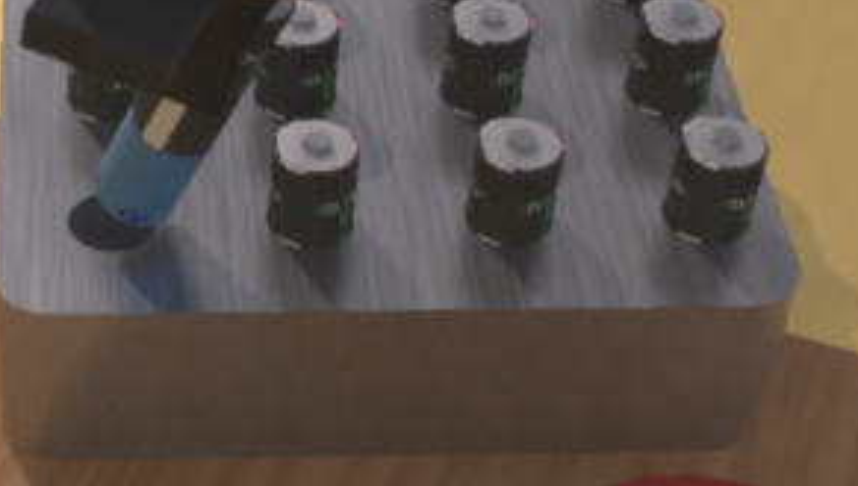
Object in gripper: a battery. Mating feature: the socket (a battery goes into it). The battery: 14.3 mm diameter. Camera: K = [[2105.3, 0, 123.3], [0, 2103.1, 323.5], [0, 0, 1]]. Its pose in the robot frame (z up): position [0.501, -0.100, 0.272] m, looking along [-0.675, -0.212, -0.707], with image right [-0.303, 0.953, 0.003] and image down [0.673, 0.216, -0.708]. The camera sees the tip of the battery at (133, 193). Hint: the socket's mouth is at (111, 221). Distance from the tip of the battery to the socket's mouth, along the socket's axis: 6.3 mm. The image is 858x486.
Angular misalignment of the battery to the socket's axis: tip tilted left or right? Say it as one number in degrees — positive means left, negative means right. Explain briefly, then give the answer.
Tip at (133, 193)
20 mm back along its center line: (177, 116)
If it were straight, that would be at (134, 98)
The difference has a component of 43.7 px right
At about 6.33 px/mm, that's 43.7 / 6.33 = 6.9 mm
Its back end leans asin(6.9 / 20) = 20° that way, so its tip points left
Answer: 20
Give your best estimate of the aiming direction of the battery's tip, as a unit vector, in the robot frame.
[-0.03, -0.37, -0.93]
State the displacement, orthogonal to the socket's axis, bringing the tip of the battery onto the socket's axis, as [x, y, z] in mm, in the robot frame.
[1.2, -3.4, 0.0]
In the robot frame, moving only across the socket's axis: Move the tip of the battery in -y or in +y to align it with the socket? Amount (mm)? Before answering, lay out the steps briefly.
Move right ≈ -3.6 mm, along [-0.30, 0.95, 0.00]
Move away from the camera ≈ -0.1 mm, along [-0.95, -0.30, 0.00]
y: -3.6 × 0.95 + -0.1 × -0.3 = -3.4 mm
Answer: -y, 3.4 mm
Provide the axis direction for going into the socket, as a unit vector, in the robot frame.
[0.00, 0.00, -1.00]
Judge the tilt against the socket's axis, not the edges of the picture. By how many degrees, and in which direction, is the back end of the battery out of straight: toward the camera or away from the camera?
8°, toward the camera
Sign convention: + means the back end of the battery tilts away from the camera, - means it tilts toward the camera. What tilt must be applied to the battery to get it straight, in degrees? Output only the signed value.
+8
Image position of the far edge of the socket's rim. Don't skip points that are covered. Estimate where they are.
(111, 192)
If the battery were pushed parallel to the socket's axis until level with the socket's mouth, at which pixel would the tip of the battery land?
(133, 221)
